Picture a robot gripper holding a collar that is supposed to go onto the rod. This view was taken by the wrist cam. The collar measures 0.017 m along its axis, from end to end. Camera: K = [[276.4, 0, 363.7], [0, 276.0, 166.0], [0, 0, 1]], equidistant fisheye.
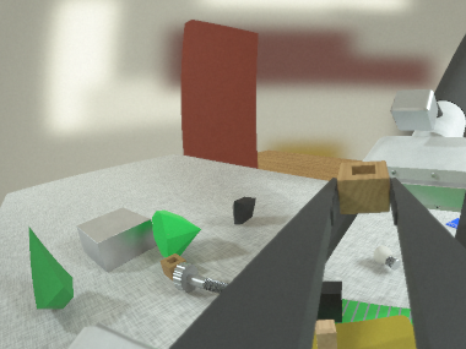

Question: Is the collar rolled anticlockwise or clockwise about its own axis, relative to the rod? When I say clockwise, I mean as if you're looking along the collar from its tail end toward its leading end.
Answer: Clockwise
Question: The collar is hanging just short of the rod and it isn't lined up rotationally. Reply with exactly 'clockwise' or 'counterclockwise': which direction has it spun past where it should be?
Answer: clockwise
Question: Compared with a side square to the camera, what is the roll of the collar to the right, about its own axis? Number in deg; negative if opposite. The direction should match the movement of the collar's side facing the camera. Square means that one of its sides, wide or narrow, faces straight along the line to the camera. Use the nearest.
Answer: -1
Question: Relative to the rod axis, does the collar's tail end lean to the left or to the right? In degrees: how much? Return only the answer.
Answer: Left, 5°
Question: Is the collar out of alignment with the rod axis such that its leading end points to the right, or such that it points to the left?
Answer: Right
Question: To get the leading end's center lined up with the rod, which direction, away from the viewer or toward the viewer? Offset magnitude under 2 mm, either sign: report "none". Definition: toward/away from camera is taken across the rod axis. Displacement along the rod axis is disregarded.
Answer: Toward
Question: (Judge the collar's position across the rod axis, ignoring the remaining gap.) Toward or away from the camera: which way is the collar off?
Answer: Away from the camera
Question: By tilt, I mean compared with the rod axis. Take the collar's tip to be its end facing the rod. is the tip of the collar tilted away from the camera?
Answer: yes
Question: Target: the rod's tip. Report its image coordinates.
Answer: (325, 324)
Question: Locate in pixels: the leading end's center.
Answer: (365, 202)
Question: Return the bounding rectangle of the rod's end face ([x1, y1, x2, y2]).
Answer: [317, 319, 332, 329]
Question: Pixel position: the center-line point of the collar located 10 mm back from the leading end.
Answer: (364, 183)
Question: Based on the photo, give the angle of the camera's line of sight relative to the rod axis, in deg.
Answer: 45°
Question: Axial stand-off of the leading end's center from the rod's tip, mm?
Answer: 65.7 mm
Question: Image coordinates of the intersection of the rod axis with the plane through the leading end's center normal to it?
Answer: (319, 214)
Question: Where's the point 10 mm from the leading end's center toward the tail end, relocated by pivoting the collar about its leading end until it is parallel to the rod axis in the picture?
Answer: (365, 182)
